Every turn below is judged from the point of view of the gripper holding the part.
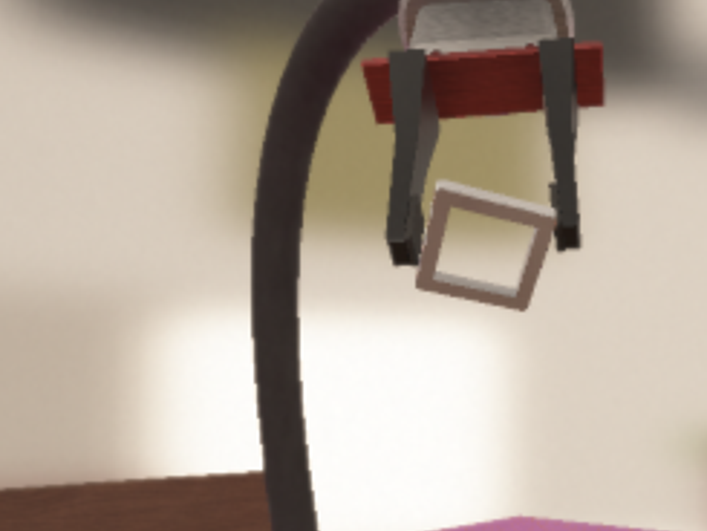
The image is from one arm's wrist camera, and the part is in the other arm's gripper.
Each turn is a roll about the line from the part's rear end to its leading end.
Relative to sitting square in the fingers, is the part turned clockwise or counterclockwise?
counterclockwise
